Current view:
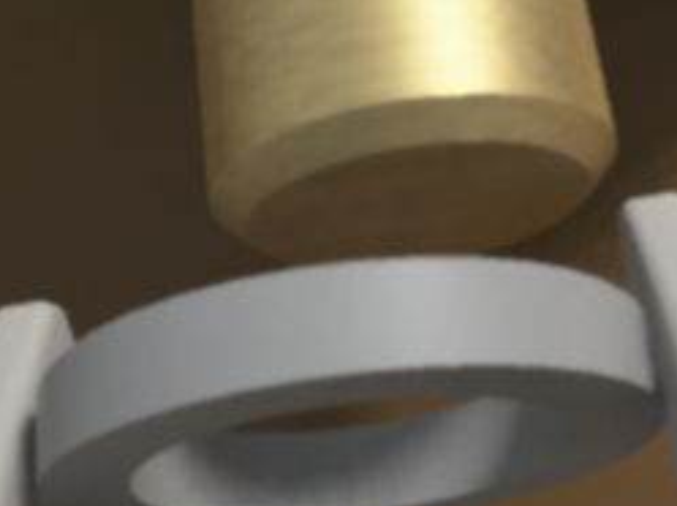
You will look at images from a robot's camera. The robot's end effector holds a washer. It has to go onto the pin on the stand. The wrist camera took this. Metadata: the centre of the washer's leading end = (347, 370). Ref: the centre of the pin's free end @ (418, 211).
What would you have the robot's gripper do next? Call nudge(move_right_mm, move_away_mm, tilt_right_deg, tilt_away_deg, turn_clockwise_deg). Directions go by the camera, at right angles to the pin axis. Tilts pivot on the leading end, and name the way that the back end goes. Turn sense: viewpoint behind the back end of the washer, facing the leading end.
nudge(5.7, -2.3, 1, 3, 0)
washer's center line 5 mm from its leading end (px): (356, 453)
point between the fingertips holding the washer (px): (350, 316)
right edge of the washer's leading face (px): (644, 331)
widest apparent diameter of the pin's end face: 350 px
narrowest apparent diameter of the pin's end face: 119 px
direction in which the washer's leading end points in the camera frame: [-0.12, -0.85, 0.51]
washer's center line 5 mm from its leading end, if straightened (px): (357, 454)
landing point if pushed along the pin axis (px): (331, 236)
